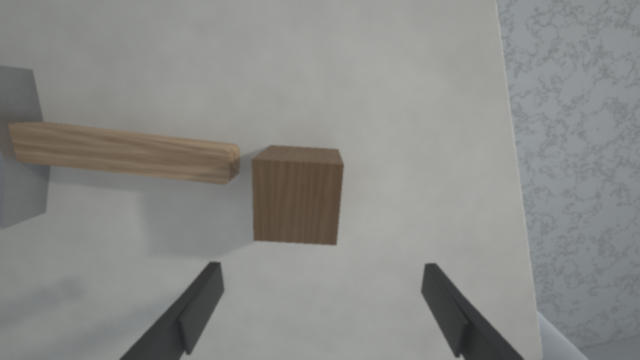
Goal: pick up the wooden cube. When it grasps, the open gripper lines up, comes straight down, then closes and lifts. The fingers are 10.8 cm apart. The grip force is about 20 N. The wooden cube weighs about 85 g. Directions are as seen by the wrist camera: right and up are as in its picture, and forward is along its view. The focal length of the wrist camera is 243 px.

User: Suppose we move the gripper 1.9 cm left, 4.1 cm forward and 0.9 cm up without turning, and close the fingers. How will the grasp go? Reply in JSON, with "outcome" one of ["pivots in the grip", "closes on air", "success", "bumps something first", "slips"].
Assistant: {"outcome": "slips"}

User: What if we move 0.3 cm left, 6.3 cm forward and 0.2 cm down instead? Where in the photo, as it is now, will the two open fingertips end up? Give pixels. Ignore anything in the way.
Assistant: (251, 247) and (385, 248)

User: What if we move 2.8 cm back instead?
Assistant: (197, 301) and (449, 303)
